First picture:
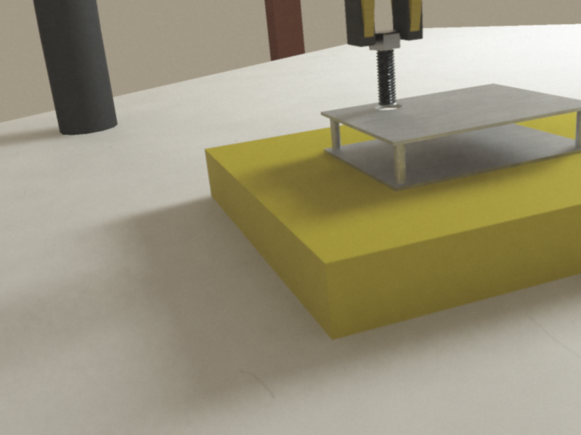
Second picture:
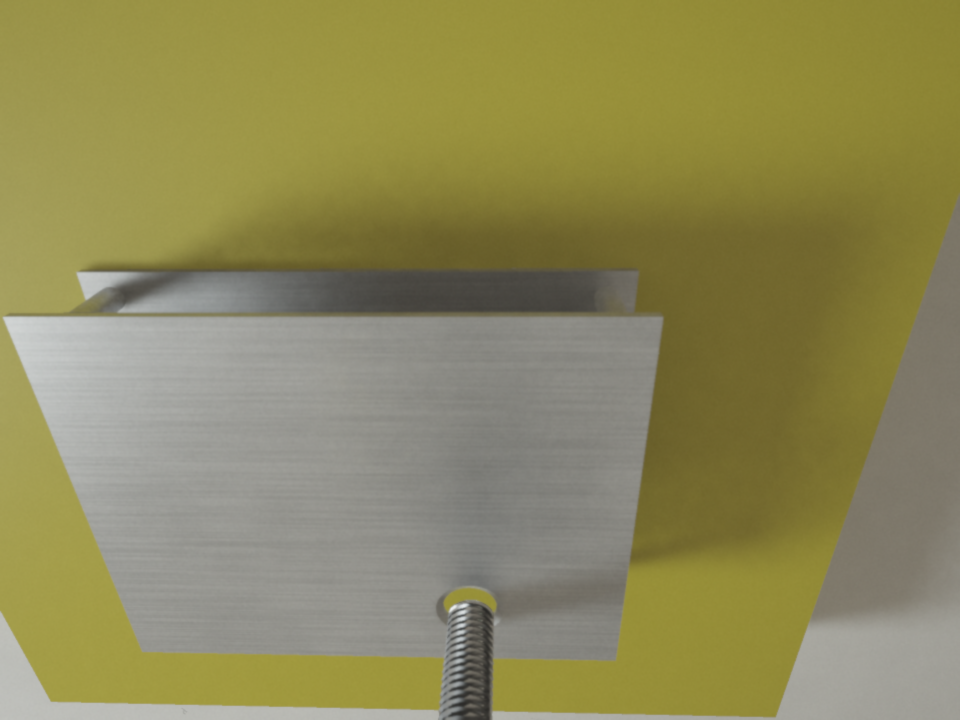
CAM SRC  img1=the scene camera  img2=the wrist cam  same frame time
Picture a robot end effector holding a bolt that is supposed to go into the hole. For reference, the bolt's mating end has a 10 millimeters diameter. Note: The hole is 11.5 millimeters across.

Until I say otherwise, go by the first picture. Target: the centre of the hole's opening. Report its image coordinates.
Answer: [388, 107]
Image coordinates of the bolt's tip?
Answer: [387, 104]
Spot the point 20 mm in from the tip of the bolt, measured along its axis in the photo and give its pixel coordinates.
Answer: [385, 66]
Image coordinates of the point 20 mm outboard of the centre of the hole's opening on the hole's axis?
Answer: [386, 68]
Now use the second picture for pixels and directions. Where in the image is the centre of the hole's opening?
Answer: [469, 609]
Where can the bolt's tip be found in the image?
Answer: [471, 614]
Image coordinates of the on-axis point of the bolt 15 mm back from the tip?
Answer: [467, 680]
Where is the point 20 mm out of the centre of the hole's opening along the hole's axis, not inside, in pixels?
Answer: [465, 698]
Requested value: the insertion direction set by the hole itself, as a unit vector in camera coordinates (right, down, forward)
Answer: [0.03, -0.48, 0.88]
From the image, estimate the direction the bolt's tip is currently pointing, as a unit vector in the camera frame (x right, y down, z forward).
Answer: [0.04, -0.48, 0.88]
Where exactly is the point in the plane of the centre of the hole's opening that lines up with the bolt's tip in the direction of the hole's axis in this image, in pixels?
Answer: [471, 609]
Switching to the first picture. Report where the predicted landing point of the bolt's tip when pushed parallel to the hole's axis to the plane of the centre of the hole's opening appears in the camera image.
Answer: [387, 107]
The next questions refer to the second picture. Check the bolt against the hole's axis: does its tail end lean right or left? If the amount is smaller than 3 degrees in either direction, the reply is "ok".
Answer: ok
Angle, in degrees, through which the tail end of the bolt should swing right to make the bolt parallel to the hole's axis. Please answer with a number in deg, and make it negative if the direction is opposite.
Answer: 0
